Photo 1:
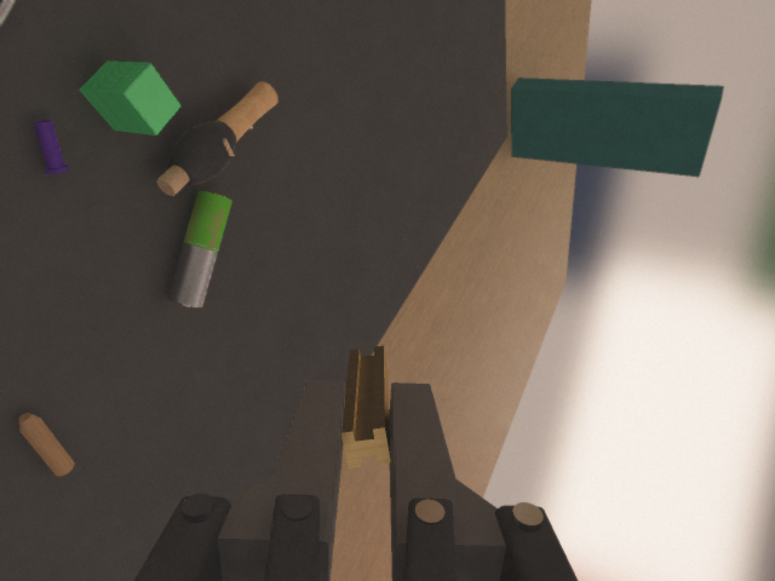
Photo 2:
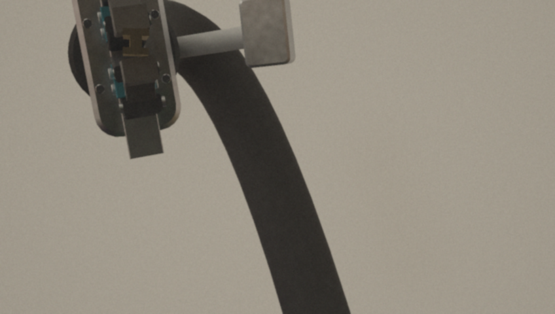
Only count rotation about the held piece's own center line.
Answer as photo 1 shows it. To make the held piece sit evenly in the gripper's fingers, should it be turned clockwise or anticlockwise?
clockwise

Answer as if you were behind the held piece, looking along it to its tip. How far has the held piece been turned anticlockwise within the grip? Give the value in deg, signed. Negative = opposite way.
11

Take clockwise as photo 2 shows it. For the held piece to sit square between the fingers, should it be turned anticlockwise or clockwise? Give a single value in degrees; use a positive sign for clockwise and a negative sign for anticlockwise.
-11
